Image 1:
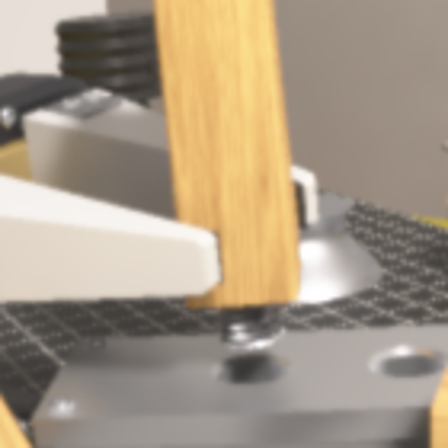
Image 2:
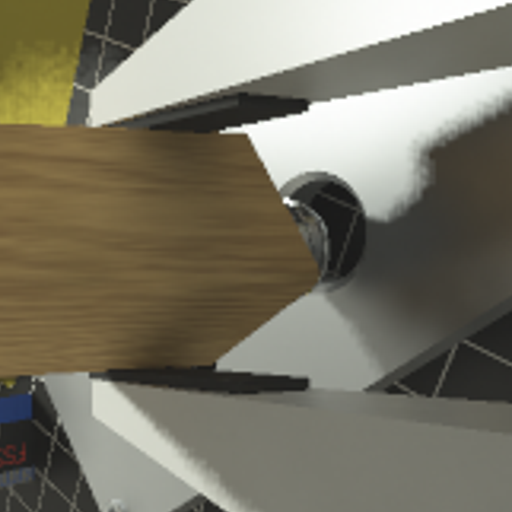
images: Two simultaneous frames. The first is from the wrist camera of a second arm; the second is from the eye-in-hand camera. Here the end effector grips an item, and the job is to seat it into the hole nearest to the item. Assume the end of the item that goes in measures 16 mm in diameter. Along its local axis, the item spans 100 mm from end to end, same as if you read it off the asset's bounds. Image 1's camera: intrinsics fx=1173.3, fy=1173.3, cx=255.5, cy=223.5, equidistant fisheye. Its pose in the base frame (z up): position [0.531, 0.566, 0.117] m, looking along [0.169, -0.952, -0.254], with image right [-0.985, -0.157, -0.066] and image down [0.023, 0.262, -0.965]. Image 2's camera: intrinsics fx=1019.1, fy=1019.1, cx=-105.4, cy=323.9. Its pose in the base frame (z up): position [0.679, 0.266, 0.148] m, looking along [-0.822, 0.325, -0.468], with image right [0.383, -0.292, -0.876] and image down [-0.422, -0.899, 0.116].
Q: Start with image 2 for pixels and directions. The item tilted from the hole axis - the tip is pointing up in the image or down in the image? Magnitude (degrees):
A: down, 4°

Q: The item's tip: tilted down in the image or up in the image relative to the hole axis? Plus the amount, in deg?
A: down, 4°

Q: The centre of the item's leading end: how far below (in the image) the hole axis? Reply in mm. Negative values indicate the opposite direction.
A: 2.4

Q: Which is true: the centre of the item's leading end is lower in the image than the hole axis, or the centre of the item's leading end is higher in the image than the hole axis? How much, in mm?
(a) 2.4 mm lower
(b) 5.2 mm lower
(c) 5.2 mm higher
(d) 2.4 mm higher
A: a

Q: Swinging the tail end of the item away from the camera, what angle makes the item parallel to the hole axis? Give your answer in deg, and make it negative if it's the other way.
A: -1

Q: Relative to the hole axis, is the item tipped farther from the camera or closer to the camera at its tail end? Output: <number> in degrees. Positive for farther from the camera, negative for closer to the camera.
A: 1

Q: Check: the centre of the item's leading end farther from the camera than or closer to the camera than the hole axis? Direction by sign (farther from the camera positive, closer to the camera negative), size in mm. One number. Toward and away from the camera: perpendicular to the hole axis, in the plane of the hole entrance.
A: -1.0
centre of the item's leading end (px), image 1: (251, 336)
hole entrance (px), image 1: (251, 368)
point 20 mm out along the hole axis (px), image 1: (246, 288)
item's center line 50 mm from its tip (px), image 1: (229, 131)
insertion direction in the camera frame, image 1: [0.07, 0.96, 0.25]
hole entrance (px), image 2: (314, 232)
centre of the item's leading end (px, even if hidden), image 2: (289, 251)
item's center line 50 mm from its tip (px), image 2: (17, 254)
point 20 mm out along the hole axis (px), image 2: (221, 242)
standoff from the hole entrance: 7.2 mm
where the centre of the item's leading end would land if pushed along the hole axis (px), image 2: (321, 247)
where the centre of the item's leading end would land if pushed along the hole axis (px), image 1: (253, 364)

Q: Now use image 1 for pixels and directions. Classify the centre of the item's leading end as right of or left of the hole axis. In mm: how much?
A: right, 0.5 mm
